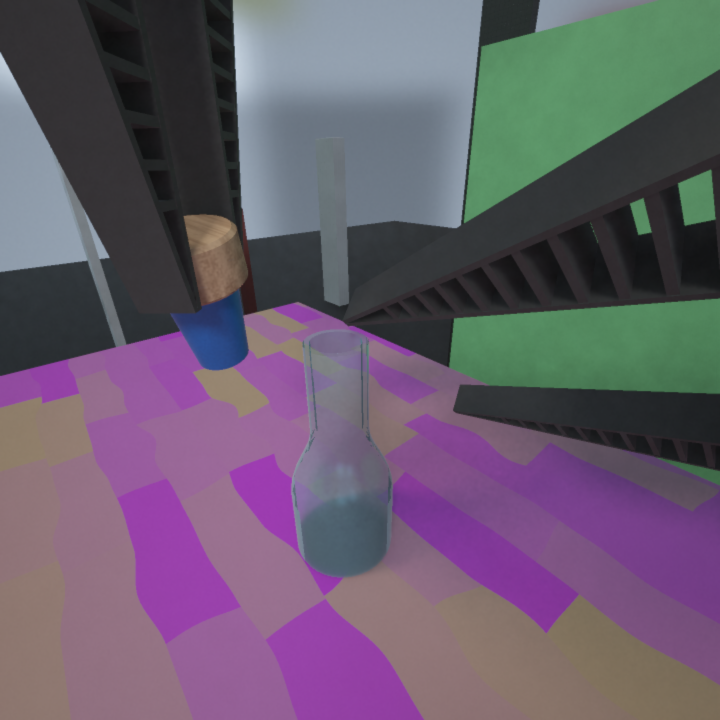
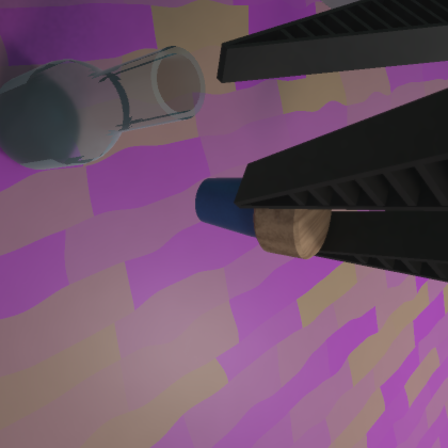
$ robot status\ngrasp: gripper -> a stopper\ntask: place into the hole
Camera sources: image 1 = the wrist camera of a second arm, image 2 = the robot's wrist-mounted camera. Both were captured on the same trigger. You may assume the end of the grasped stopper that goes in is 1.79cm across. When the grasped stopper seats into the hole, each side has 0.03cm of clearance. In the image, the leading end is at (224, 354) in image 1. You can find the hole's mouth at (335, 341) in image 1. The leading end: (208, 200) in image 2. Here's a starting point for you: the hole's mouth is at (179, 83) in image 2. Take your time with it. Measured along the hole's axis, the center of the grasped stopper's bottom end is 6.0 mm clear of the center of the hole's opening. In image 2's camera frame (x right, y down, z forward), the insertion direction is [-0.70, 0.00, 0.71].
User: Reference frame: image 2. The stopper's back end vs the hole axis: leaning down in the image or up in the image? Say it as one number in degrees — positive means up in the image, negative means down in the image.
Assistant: -9
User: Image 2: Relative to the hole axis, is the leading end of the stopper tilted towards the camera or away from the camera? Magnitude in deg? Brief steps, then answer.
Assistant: Leading end at (208, 200)
30 mm back along its center line: (295, 212)
If it were straight, that would be at (285, 198)
The difference has a component of 10.7 px away from the camera
At about 2.19 px/mm, that's 10.7 / 2.19 = 4.9 mm
Its back end leans asin(4.9 / 30) = 9° that way, so its leading end points towards the camera
Answer: 9 degrees towards
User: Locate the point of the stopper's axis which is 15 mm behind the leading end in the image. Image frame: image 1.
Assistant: (208, 310)
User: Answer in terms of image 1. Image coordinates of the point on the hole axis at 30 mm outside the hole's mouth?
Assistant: (331, 253)
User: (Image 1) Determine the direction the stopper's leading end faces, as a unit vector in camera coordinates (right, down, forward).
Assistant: [0.05, 0.77, 0.64]
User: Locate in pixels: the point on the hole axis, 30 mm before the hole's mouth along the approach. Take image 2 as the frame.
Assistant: (252, 62)
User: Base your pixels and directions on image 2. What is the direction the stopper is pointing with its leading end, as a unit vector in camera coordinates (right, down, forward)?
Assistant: [-0.82, -0.13, 0.56]
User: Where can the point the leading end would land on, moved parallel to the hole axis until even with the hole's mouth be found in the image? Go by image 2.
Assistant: (195, 200)
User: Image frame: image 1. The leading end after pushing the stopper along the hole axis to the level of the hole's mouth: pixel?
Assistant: (227, 372)
